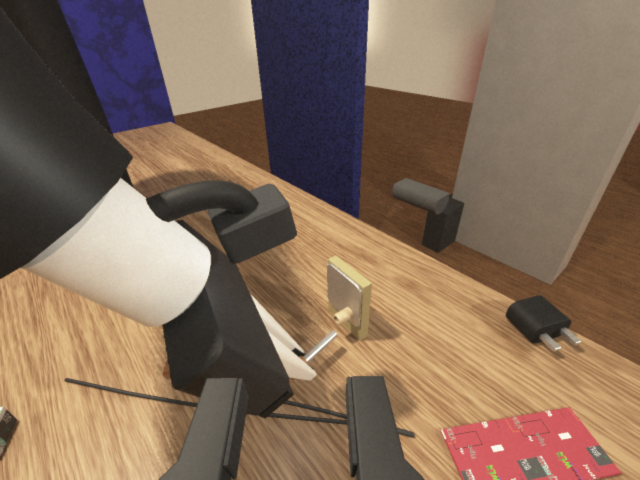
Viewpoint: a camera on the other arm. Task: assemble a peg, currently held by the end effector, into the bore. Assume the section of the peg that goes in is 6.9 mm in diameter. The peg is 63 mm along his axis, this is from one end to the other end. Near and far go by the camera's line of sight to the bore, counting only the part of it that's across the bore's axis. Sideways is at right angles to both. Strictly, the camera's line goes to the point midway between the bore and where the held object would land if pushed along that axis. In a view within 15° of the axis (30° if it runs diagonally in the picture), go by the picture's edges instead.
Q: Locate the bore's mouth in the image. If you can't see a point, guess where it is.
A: [336, 320]

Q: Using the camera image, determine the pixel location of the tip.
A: [334, 333]

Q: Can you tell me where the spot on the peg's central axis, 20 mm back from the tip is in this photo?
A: [318, 347]

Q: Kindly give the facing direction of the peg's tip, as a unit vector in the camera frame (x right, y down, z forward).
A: [0.70, -0.45, 0.56]

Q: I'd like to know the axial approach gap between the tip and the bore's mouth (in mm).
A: 7.2

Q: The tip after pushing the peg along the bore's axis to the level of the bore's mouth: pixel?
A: [340, 329]

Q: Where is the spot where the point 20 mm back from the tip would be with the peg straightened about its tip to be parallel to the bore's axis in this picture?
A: [316, 344]

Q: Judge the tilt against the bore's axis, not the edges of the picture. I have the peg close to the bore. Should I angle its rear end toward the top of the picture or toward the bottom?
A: Top
